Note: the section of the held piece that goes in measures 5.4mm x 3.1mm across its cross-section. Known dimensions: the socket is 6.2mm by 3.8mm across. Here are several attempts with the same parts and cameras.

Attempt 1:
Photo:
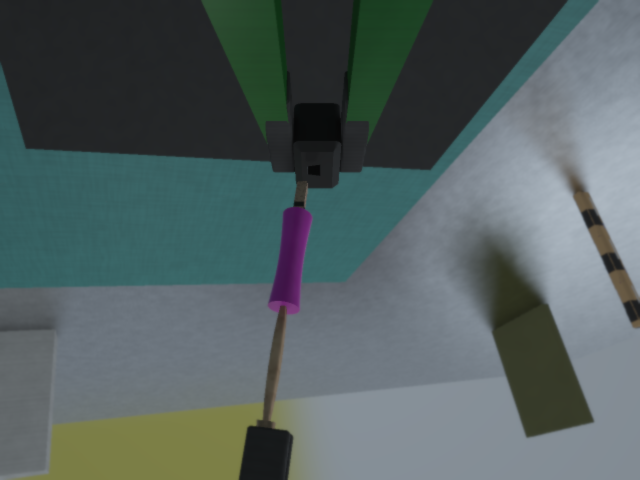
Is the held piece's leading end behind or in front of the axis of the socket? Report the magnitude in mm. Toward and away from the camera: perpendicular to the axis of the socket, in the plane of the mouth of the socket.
0.9 mm behind
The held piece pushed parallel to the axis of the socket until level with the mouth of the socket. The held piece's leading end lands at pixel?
(302, 172)
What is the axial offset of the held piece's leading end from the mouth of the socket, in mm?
4.5

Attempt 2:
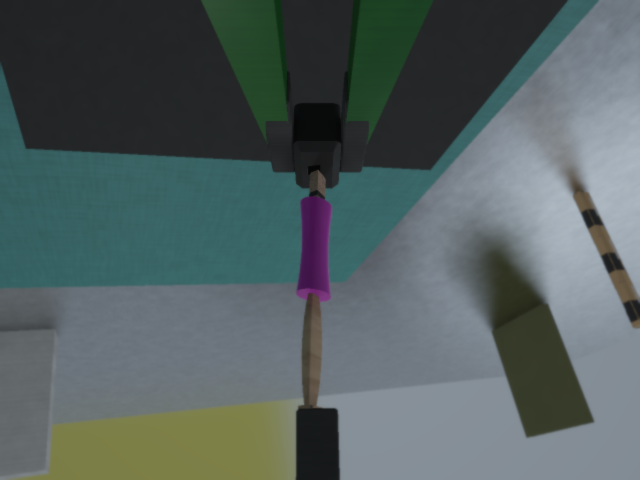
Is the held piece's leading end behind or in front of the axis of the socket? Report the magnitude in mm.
1.6 mm behind
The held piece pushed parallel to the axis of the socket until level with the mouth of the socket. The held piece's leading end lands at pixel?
(317, 173)
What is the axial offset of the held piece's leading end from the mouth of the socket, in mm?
0.2

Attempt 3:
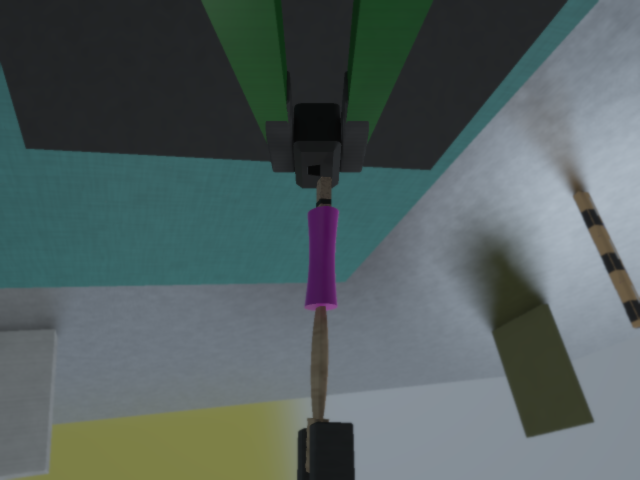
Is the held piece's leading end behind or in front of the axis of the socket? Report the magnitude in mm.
0.1 mm in front
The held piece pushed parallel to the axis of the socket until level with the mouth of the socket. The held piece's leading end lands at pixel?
(323, 170)
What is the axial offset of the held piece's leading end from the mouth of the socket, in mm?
3.3

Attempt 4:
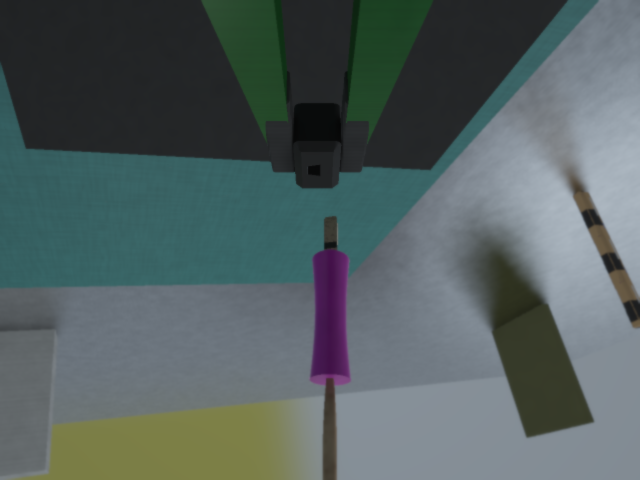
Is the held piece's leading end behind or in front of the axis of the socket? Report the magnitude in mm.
19.4 mm in front
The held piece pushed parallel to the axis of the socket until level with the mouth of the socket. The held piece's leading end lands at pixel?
(329, 130)
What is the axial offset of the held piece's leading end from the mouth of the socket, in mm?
27.8
